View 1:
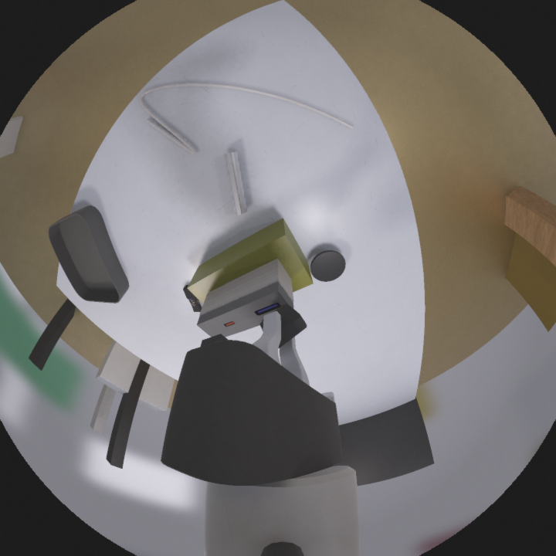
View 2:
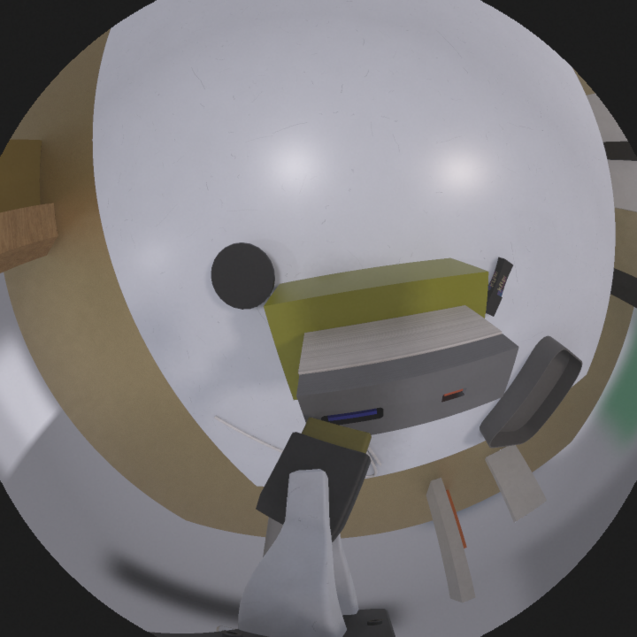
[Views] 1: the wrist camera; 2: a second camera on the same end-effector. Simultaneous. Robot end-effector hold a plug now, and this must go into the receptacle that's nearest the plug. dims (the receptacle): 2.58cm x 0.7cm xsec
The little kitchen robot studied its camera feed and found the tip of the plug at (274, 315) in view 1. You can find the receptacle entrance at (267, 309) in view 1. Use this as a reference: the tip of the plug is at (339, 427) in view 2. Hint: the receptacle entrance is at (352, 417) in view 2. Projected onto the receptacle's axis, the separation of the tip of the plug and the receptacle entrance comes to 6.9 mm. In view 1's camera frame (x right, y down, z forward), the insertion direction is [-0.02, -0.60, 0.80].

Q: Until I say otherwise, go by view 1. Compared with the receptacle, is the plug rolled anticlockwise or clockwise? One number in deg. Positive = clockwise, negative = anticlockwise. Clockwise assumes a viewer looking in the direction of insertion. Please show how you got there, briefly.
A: Across its tip, its midline runs from (263, 323) to (285, 306)
Matched to the receptacle, that would run from (262, 323) to (285, 306)
So it's rolled about 1° anticlockwise
So: -1
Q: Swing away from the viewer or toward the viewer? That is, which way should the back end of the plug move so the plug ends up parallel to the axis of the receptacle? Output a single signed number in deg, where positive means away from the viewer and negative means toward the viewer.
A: 29
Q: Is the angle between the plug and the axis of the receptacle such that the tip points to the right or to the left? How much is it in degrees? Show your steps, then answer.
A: Tip at (274, 315)
30 mm back along its center line: (283, 327)
If it were straight, that would be at (274, 343)
The difference has a component of 8.7 px to the right
At about 1.3 px/mm, that's 8.7 / 1.3 = 6.7 mm
Its back end leans asin(6.7 / 30) = 13° that way, so its tip points to the left
So: Left, 13°
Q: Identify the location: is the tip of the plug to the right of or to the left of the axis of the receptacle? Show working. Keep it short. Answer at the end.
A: Tip at (274, 315), receptacle at (267, 309)
Gap along the axis ≈ 6.9 mm
Pushed straight in, it lands at (274, 309)
Its miss has a component of 6.9 px to the right
Scale that way ≈ 1.09 px/mm
Offset = 6.9 / 1.09 = 6.3 mm
So: Right
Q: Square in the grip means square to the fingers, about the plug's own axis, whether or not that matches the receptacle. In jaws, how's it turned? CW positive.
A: +4°
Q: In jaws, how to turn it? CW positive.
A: -4°
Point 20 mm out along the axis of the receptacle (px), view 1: (267, 326)
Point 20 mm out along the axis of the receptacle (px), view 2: (357, 458)
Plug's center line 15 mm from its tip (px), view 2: (324, 463)
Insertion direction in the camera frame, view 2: [0.02, -0.40, 0.92]
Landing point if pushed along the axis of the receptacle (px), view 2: (338, 414)
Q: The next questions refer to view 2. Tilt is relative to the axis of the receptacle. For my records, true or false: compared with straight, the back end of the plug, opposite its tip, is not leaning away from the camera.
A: False
